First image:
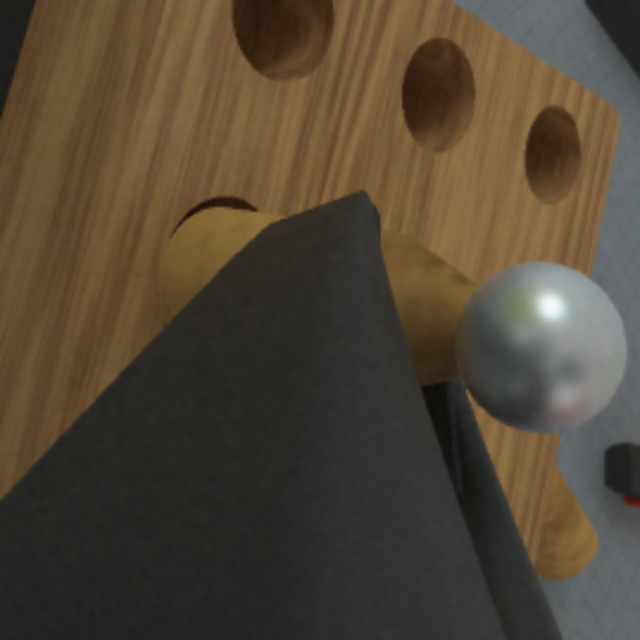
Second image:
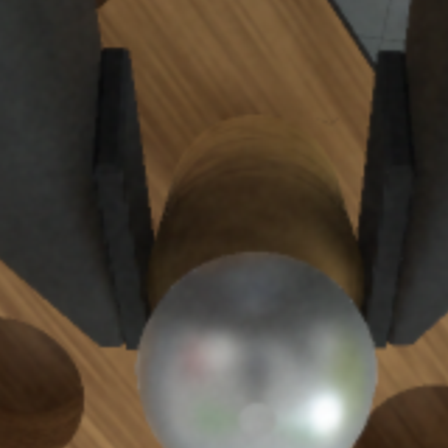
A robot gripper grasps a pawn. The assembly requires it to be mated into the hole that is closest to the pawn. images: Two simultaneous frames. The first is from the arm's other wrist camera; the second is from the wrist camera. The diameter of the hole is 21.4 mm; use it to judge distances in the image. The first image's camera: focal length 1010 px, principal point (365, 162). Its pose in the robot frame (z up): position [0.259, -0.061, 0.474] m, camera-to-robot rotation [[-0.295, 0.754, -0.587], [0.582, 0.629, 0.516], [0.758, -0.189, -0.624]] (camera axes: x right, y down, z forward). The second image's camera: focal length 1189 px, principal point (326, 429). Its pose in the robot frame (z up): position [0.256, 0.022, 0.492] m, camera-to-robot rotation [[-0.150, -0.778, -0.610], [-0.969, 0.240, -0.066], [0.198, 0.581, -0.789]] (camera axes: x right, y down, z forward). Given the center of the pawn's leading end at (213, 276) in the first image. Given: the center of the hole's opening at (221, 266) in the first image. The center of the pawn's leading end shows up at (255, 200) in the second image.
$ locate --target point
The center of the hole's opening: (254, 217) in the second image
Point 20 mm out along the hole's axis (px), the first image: (313, 285)
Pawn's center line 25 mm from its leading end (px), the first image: (331, 301)
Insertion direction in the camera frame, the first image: [-0.72, -0.06, 0.69]
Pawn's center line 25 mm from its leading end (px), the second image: (256, 257)
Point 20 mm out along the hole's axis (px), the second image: (255, 262)
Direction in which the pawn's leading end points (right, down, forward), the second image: [-0.06, -0.41, 0.91]
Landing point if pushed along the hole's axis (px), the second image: (255, 200)
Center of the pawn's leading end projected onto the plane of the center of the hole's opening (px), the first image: (212, 275)
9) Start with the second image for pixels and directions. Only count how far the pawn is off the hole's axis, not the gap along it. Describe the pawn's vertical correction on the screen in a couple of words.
Move it down
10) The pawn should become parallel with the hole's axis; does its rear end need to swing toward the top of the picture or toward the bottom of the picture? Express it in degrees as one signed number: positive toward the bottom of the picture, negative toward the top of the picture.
0
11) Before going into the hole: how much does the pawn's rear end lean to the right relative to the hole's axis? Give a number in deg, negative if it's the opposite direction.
0
